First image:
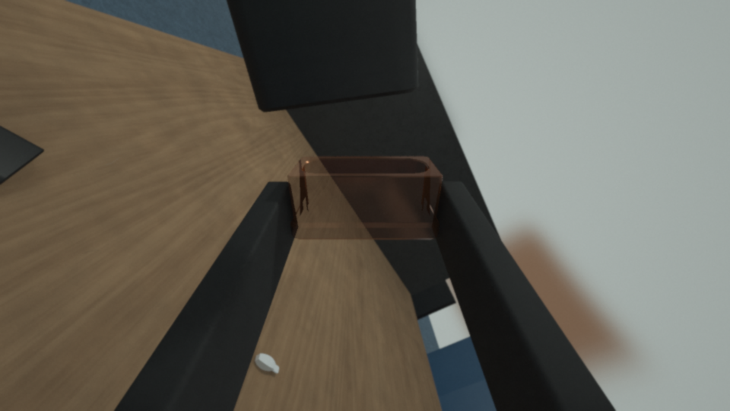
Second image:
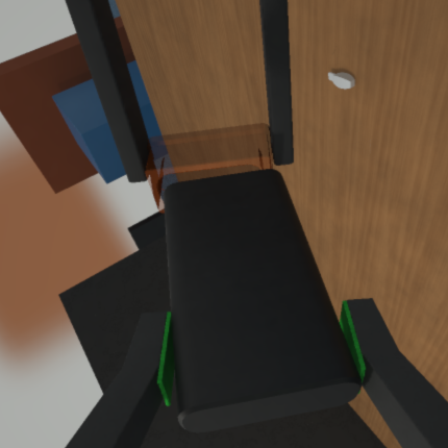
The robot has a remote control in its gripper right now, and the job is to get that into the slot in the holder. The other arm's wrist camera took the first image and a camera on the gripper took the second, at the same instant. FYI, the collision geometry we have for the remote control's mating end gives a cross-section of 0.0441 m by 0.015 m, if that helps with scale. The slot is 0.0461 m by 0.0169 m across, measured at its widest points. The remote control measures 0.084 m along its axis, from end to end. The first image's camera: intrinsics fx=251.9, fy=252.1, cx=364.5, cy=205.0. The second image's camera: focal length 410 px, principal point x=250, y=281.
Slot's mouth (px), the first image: x=365, y=165
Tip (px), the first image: x=338, y=101
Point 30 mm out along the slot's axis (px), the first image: x=365, y=74
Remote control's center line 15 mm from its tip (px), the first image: x=327, y=37
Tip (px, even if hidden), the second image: x=224, y=191
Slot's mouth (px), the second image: x=211, y=186
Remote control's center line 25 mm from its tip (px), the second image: x=234, y=237
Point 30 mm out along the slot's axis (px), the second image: x=210, y=234
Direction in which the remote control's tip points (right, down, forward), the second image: [-0.18, -0.75, 0.64]
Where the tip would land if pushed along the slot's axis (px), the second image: x=223, y=155
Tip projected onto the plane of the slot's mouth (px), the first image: x=341, y=179
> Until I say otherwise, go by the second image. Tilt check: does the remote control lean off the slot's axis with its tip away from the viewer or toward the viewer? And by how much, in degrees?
1° away
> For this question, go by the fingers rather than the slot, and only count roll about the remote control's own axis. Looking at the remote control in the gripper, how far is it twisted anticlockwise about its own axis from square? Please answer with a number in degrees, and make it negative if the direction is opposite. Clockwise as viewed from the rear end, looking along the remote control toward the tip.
0
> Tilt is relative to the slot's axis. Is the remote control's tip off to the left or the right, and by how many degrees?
The left, 7°
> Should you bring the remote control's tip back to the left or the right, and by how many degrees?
The right, 7°
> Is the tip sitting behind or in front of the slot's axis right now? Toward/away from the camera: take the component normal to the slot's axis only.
In front
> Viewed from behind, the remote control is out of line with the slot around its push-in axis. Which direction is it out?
Clockwise
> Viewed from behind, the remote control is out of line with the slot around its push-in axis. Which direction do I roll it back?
Counterclockwise
